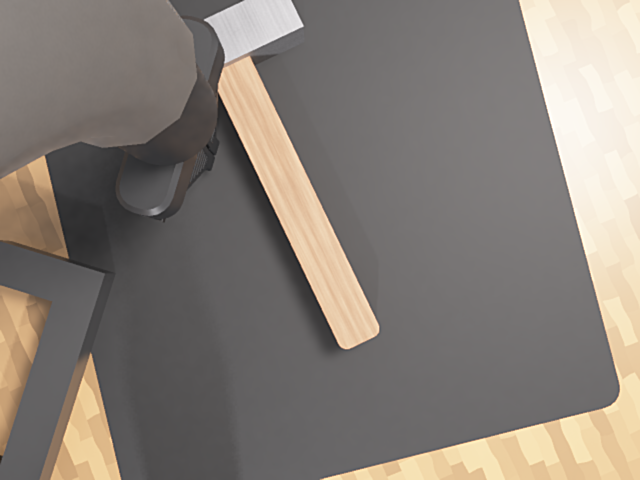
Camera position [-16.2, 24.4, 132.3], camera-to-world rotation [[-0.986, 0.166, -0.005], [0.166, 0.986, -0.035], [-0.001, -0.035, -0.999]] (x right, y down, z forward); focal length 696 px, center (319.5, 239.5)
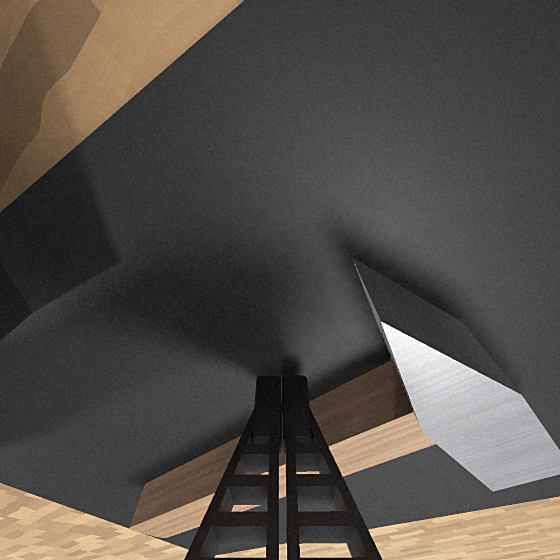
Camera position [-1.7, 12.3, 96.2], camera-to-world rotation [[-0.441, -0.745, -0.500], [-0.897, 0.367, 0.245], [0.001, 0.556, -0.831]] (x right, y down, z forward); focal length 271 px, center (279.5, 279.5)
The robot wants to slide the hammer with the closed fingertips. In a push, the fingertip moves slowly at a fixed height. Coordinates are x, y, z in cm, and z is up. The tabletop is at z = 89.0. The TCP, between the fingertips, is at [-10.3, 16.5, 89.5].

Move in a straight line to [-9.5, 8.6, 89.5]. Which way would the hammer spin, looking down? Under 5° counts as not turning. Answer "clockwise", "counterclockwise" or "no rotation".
clockwise
